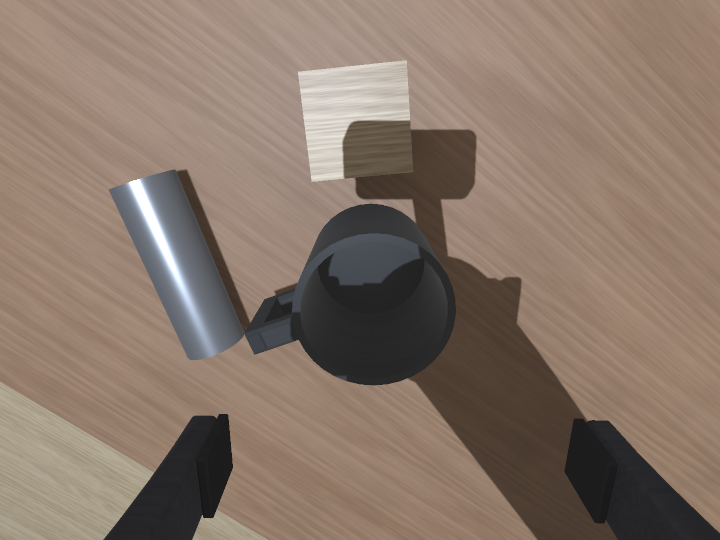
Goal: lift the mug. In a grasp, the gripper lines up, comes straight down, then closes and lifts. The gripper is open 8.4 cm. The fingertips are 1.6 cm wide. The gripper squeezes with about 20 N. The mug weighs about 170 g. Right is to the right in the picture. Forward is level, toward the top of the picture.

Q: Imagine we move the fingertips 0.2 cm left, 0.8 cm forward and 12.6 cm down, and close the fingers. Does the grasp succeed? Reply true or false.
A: true
